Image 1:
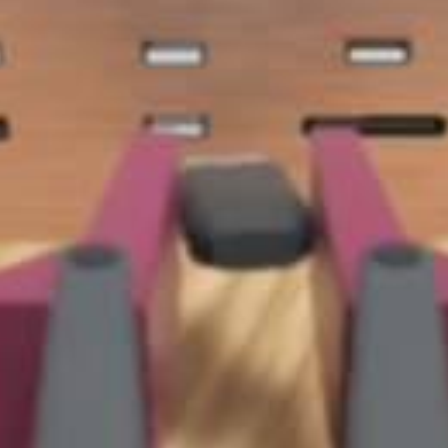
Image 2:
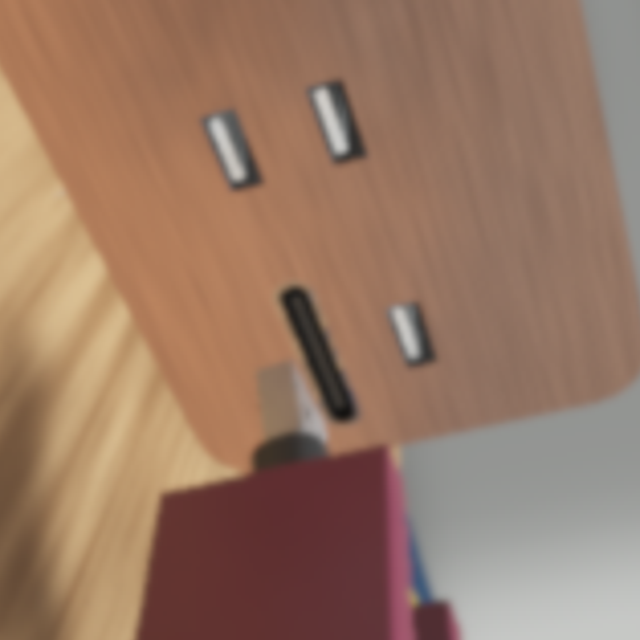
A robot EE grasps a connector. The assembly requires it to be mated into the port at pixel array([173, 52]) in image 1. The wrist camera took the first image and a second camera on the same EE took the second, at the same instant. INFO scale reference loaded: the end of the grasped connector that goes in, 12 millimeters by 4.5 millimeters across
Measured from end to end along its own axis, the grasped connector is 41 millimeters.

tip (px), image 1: x=224, y=170
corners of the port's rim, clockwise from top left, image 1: x=139, y=39, x=206, y=39, x=207, y=65, x=140, y=65
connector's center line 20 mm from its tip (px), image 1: x=238, y=204
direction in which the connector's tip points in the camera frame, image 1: [-0.11, -0.27, 0.96]
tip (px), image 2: x=289, y=396
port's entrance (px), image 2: x=337, y=123
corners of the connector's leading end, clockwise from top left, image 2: x=253, y=368, x=292, y=356, x=323, y=422, x=287, y=433
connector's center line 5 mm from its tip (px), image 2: x=294, y=429
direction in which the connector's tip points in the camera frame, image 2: [-0.13, -0.68, 0.72]
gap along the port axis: 39.5 mm
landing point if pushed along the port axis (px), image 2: x=297, y=201
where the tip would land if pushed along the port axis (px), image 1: x=227, y=98

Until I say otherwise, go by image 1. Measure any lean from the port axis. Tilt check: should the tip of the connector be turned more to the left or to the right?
right

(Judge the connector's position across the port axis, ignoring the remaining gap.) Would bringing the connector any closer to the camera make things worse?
No

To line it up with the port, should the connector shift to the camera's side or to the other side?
the camera's side

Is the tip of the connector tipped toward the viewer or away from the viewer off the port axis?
away

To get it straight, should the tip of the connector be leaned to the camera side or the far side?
Lean it 7.1° to the camera side.

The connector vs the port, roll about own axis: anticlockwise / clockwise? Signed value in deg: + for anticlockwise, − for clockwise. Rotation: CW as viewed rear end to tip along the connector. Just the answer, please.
0.0

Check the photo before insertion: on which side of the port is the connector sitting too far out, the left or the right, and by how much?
The right, 11.4 mm

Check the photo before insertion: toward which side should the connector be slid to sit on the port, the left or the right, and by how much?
The left, 11.4 mm

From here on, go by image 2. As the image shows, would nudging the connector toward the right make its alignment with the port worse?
No

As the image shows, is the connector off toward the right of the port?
No
